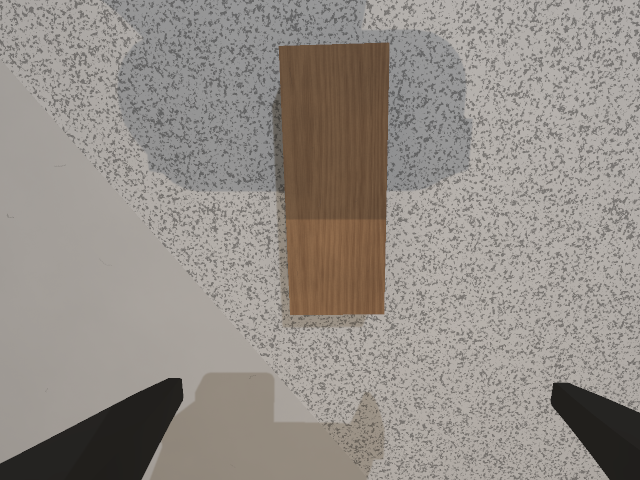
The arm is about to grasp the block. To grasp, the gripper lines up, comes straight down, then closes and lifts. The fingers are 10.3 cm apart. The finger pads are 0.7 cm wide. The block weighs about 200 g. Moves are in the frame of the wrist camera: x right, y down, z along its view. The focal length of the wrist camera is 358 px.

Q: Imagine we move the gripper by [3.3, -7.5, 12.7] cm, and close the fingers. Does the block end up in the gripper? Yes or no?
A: No

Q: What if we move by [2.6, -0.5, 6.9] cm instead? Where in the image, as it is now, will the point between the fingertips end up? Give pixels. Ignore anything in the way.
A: [402, 319]

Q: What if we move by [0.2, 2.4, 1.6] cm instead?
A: [364, 445]

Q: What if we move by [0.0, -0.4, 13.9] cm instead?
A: [338, 296]

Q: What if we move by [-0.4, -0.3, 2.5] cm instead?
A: [343, 351]

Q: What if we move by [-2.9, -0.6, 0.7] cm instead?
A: [266, 360]

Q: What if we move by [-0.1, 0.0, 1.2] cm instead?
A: [355, 374]

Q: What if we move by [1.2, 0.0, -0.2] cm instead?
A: [408, 392]

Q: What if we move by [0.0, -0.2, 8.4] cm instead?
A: [344, 316]
